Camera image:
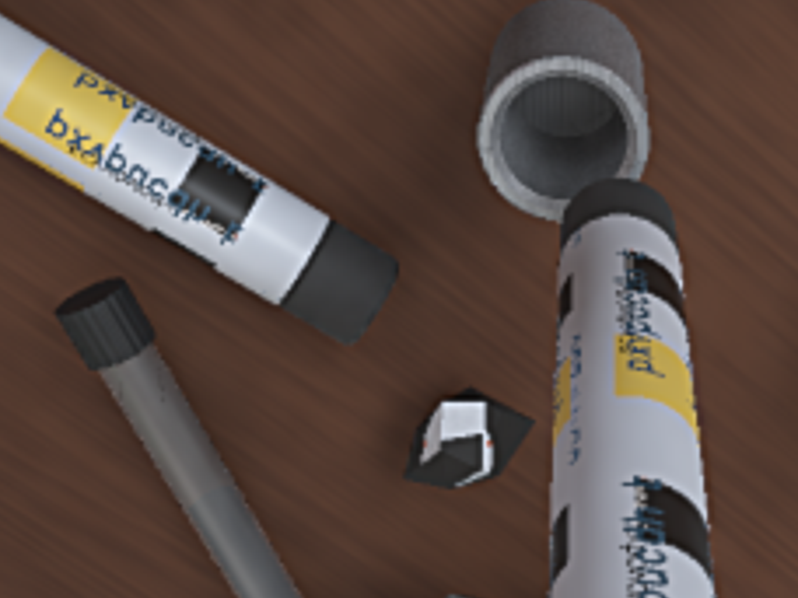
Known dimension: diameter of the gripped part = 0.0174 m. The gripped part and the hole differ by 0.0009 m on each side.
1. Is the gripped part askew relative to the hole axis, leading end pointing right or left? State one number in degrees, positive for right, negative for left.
0

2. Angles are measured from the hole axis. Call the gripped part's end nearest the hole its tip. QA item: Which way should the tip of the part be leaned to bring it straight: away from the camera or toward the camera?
The tip should be leaned 4° away from the camera.

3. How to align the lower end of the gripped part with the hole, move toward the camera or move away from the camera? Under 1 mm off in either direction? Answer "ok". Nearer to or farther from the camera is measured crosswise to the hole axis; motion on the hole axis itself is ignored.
toward

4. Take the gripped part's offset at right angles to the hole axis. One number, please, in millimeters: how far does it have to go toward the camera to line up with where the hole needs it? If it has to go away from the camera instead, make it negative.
+12 mm
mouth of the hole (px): [563, 142]
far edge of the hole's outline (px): [564, 203]
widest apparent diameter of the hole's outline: 129 px
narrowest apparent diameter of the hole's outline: 123 px
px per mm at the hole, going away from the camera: 6.5
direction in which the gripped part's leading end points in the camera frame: [-0.07, -0.55, 0.83]
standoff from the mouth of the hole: 3 mm
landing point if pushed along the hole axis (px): [617, 220]
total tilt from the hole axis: 4°
